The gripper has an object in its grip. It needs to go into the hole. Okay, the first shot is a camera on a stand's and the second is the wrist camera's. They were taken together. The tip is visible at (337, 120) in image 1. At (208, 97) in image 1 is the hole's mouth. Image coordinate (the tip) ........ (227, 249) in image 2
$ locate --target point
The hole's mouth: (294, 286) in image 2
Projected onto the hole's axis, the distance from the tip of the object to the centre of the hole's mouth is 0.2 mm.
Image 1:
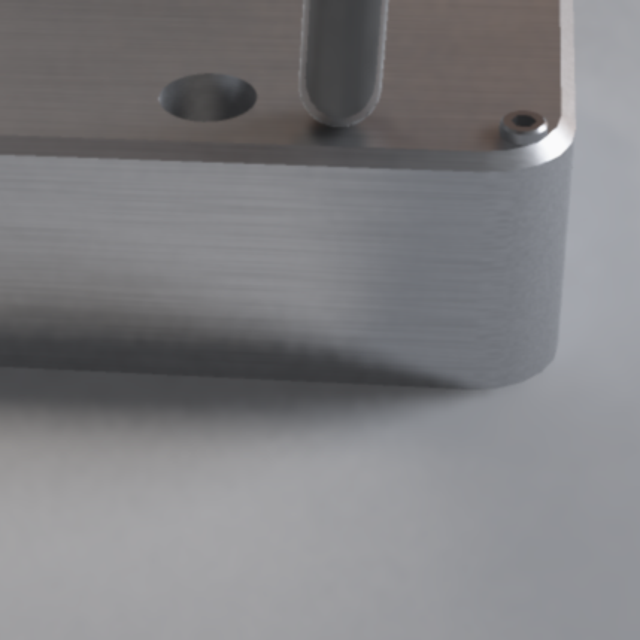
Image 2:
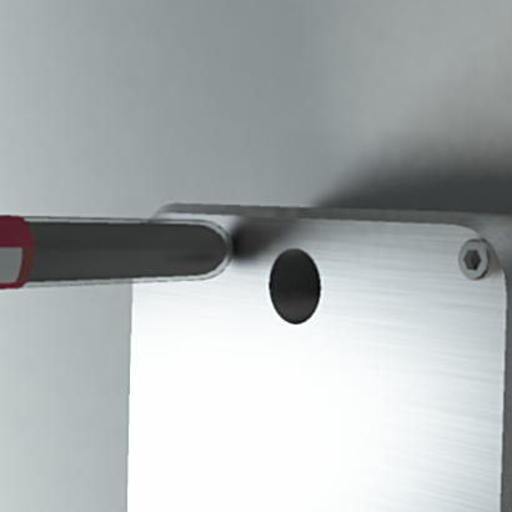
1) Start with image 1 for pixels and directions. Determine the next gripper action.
Swing the object's tail end 2.4° left, pivoting on its tip. Move the object 13.7 mm left and 5.5 mm farther from the camera. Then guide it straight in.
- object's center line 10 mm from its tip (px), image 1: (343, 36)
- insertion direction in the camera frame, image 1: [0.05, 0.81, 0.59]
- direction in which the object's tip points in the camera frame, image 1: [0.01, 0.80, 0.60]
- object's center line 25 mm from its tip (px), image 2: (38, 251)
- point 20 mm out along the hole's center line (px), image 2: (154, 295)
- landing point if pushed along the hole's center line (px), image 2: (228, 249)
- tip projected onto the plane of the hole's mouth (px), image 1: (337, 122)
